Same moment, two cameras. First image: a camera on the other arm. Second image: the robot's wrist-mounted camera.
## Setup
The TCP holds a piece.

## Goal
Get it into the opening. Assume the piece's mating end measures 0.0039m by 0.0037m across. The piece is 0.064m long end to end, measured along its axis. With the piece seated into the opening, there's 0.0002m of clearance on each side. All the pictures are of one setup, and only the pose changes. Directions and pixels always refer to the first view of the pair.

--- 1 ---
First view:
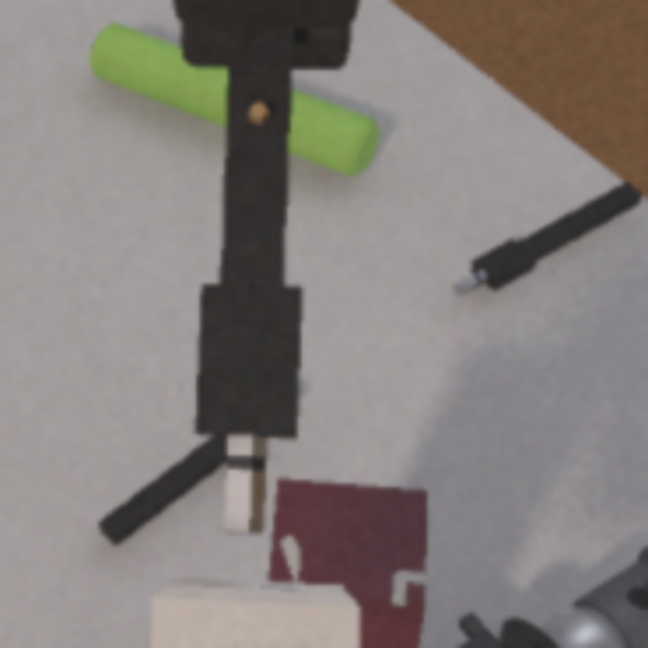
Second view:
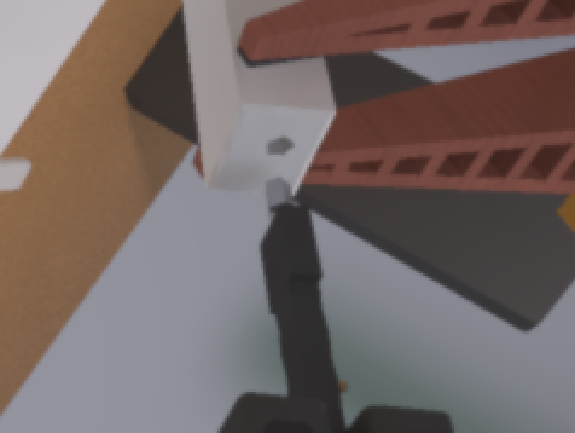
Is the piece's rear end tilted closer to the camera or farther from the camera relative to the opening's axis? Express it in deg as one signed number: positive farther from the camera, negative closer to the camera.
0
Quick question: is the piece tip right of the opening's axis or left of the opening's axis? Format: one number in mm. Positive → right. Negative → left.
-4
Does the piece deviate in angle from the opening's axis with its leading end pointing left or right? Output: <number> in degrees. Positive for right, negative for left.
0
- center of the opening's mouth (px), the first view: (278, 587)
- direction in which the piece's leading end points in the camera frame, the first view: [-0.05, 1.00, -0.08]
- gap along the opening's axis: 5 mm

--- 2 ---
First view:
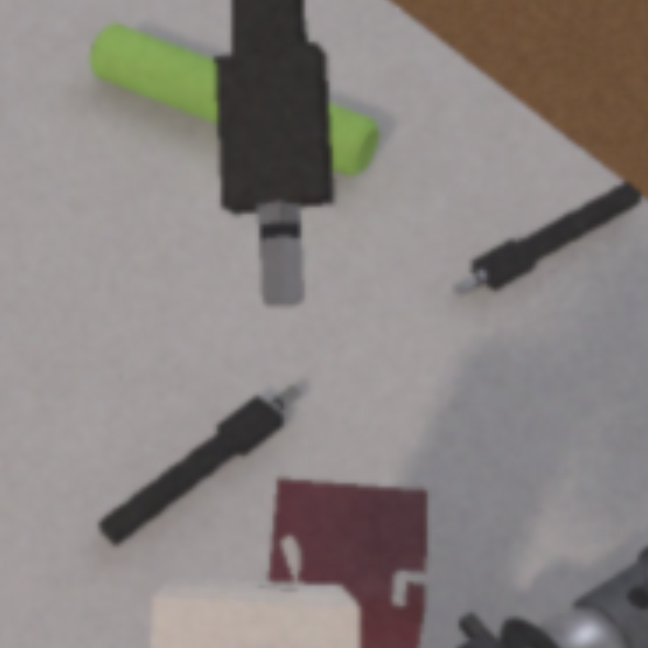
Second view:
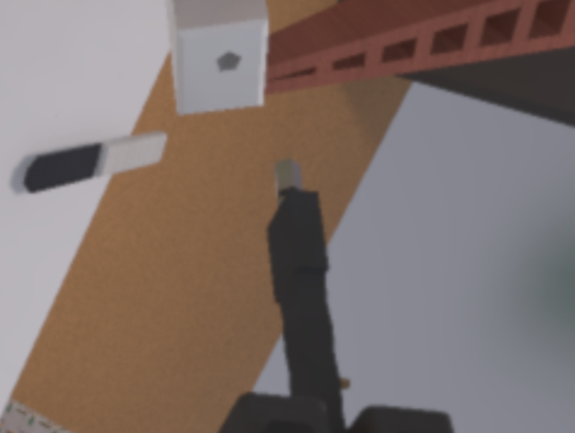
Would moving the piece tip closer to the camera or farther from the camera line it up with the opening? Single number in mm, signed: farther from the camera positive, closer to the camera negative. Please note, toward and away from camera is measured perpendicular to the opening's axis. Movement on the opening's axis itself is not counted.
6
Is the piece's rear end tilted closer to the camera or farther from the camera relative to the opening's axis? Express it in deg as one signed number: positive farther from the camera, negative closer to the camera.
1
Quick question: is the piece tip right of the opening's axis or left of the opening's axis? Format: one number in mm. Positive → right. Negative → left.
-1
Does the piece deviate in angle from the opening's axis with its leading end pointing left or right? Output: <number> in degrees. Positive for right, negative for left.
5
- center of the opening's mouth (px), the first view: (278, 587)
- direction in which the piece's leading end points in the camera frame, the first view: [0.04, 0.99, -0.11]
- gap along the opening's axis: 26 mm

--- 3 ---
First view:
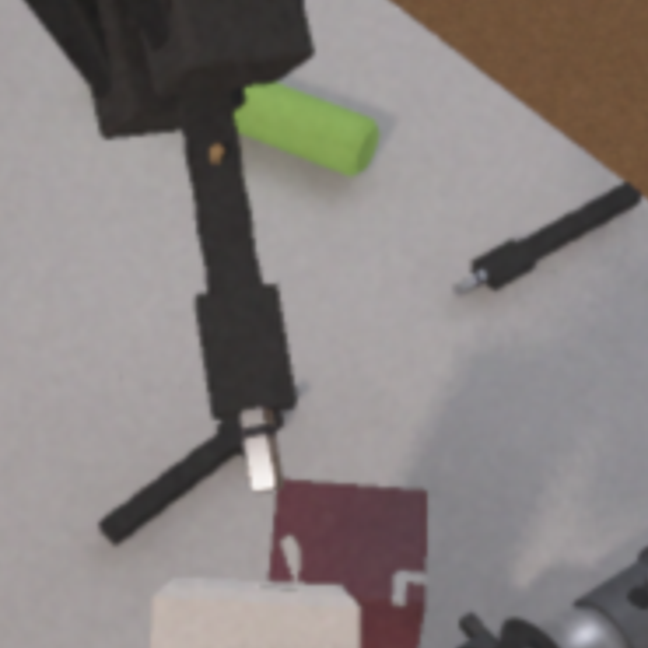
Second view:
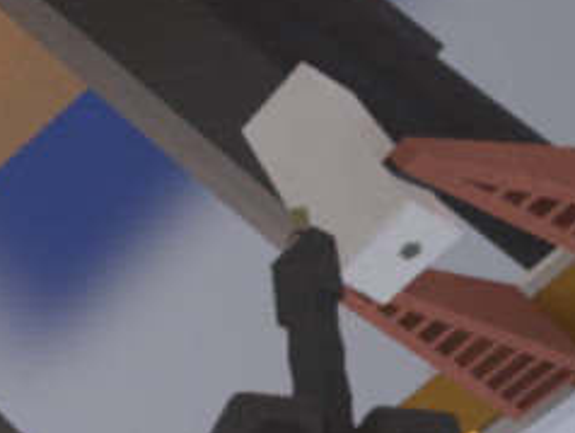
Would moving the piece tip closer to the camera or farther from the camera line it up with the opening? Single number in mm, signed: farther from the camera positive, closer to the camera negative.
-31
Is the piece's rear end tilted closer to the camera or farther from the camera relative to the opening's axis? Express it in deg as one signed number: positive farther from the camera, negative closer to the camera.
8
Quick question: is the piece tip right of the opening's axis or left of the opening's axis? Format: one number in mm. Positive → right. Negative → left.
-2
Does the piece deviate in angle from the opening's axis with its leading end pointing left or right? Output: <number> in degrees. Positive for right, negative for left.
11
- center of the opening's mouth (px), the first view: (278, 587)
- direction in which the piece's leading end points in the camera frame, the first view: [0.13, 0.96, -0.23]
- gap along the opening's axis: 9 mm

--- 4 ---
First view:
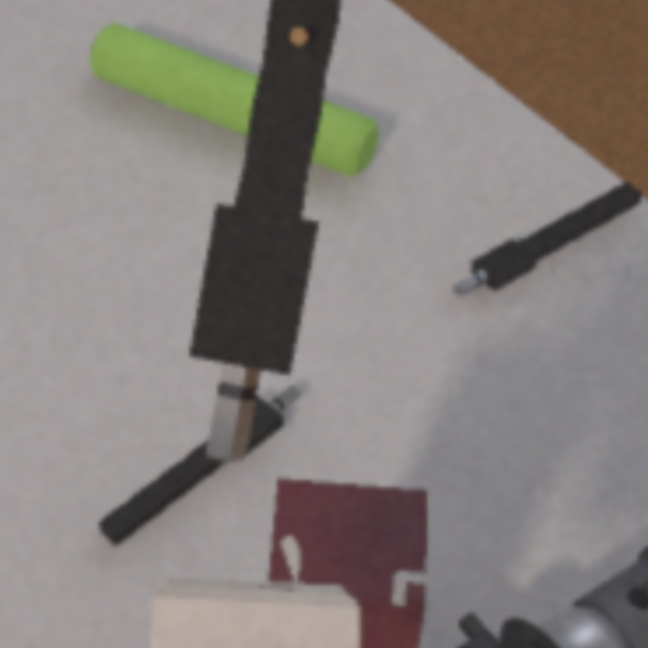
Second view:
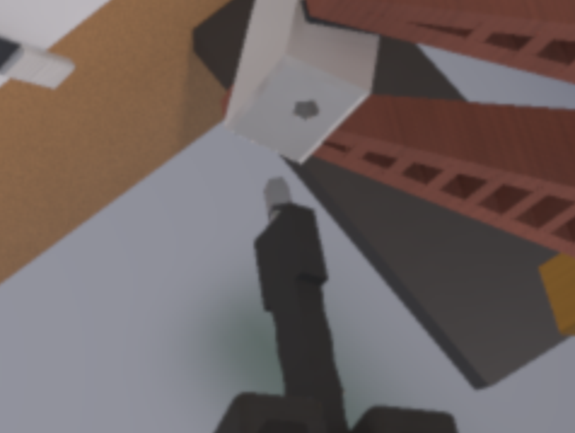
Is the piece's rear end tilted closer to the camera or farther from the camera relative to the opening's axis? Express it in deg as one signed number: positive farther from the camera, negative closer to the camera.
-12
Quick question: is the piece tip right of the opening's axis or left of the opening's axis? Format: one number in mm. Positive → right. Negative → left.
-6
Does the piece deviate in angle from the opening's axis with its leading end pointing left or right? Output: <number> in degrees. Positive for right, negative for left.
-8
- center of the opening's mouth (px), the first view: (278, 587)
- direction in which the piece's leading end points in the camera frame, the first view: [-0.17, 0.97, 0.15]
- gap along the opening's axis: 12 mm
